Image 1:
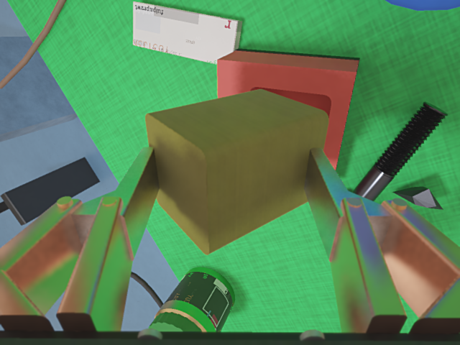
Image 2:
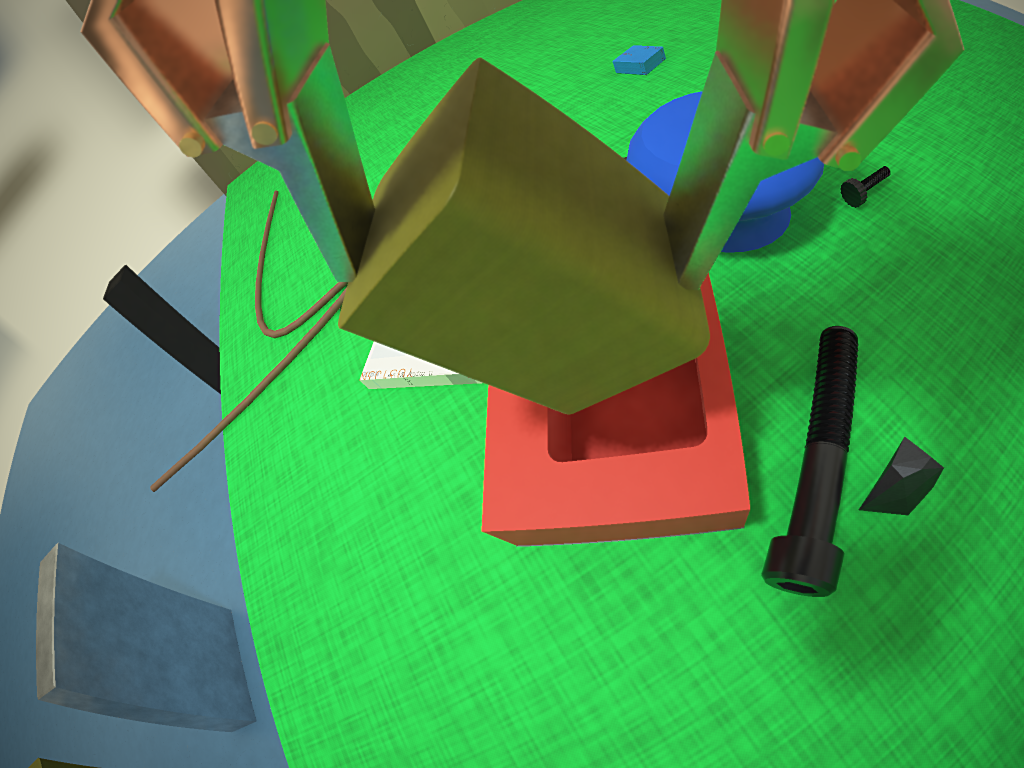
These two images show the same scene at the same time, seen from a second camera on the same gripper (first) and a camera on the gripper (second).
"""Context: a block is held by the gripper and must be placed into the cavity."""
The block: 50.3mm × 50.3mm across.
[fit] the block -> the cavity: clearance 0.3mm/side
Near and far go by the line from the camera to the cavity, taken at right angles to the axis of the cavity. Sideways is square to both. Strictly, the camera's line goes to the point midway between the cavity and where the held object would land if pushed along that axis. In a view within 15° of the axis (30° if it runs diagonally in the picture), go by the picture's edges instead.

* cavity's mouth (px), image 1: (285, 129)
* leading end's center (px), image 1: (284, 143)
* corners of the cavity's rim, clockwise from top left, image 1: (249, 86), (332, 95), (319, 171), (246, 157)
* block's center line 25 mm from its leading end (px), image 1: (249, 156)
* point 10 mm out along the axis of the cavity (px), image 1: (281, 135)
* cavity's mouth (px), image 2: (621, 380)
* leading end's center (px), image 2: (622, 307)
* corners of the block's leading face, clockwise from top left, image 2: (559, 279), (679, 197), (713, 350), (561, 419)
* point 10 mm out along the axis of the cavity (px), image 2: (615, 366)
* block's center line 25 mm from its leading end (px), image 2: (554, 267)
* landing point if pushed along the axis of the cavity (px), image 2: (640, 361)
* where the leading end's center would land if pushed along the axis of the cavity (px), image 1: (296, 122)

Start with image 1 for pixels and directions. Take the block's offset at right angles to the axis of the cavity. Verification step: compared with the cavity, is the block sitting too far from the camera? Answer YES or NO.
NO

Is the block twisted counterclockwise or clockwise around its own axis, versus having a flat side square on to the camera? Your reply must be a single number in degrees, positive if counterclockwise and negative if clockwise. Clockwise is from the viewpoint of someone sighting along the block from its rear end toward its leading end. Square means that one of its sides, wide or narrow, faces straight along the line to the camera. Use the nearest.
-35

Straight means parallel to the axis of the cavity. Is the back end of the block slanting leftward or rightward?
It slants leftward.

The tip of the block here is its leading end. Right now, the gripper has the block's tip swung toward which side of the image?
Right

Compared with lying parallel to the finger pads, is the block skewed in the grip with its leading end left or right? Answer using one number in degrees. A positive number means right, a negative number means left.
+52

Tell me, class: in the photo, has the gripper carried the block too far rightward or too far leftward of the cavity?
It has carried it too far rightward.

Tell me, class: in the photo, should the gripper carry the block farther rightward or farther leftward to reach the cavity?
It should carry it farther leftward.
